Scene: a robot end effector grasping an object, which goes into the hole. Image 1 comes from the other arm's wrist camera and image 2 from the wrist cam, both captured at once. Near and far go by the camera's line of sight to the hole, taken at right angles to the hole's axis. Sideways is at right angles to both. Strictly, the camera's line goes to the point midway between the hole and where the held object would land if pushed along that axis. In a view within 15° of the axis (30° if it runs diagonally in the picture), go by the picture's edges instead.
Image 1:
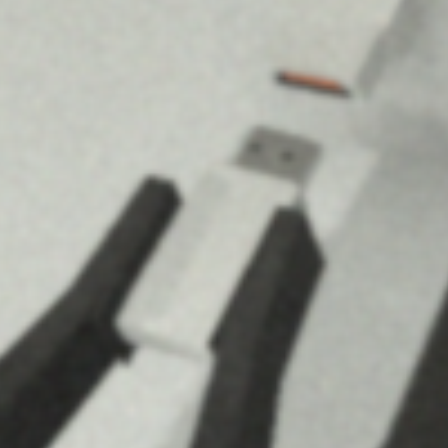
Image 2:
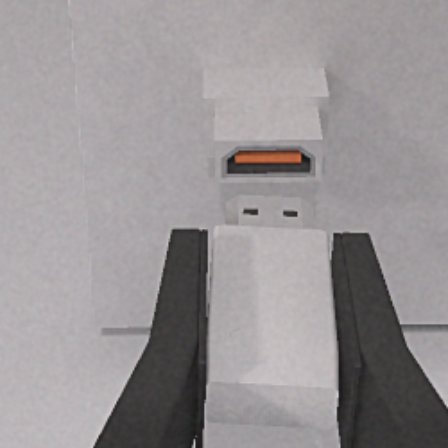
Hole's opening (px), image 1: (312, 84)
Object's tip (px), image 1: (286, 137)
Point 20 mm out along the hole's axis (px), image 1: (259, 183)
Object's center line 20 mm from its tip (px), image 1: (227, 240)
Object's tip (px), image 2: (269, 206)
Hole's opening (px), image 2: (268, 161)
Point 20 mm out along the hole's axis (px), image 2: (274, 241)
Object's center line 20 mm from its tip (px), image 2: (270, 297)
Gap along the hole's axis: 10.3 mm
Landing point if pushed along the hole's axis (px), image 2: (266, 167)
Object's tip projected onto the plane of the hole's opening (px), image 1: (312, 87)

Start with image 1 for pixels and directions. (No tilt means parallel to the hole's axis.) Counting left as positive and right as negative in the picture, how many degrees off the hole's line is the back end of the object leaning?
1.6°

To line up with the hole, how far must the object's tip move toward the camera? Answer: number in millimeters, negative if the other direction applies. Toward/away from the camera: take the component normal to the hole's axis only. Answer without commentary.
1.2

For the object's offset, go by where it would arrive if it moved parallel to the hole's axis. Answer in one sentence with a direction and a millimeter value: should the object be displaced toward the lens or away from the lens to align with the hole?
It should be displaced 1.2 mm toward the lens.

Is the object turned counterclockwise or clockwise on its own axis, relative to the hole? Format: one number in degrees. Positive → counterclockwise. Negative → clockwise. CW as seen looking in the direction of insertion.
-2.5

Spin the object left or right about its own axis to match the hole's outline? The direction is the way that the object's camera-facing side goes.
Left

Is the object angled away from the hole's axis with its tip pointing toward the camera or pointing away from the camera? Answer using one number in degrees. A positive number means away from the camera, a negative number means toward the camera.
-1.7

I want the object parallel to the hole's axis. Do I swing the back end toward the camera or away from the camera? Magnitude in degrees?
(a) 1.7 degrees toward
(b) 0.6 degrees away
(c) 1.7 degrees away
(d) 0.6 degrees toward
a
